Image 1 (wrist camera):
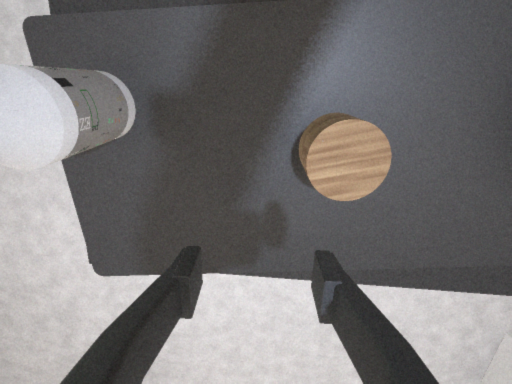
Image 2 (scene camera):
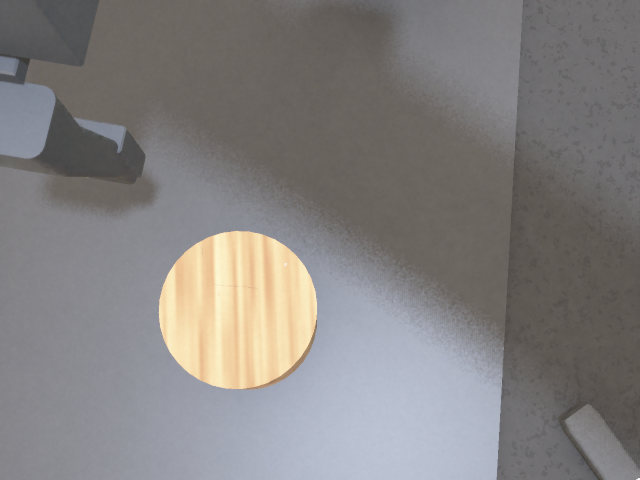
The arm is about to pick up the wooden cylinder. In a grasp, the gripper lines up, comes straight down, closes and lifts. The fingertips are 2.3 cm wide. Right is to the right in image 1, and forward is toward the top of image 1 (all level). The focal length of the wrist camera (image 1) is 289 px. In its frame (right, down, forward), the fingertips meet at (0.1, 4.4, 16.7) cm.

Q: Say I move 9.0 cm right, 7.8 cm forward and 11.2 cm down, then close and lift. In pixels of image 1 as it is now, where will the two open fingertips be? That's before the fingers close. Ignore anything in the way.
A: (329, 109) and (405, 111)

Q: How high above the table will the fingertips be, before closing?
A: 2.3 cm

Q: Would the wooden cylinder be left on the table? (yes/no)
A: yes

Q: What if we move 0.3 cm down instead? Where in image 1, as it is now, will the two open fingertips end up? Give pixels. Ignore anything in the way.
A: (203, 262) and (311, 265)

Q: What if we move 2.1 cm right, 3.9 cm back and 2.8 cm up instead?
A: (235, 358) and (355, 362)
